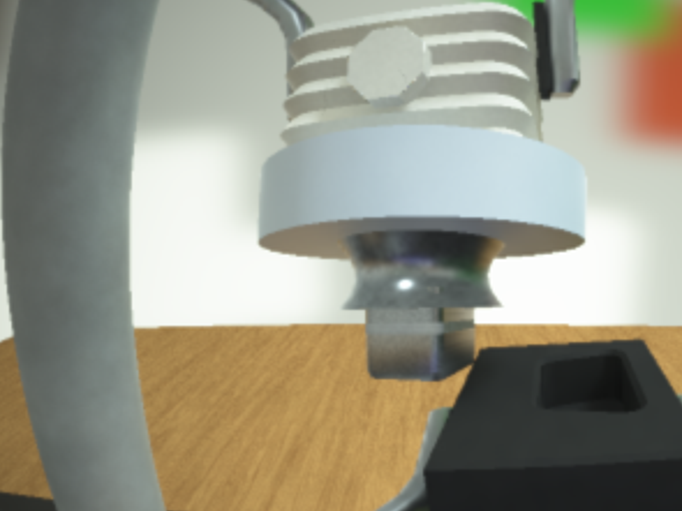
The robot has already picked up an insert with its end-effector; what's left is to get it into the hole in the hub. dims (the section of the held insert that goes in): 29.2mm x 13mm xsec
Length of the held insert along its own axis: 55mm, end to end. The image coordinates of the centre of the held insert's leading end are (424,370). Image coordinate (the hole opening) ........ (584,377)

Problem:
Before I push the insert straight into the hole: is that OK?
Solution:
Not yet. Swing the insert's tail end 4.4° left and 11.2° towards the camera, pivoting on its tip. Shift the insert 27.1 mm right. Then slide it straight in.
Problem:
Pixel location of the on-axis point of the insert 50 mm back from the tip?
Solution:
(427,86)
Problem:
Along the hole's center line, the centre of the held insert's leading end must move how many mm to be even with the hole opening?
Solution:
3.8 mm
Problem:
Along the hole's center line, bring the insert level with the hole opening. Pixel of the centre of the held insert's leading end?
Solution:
(427,391)
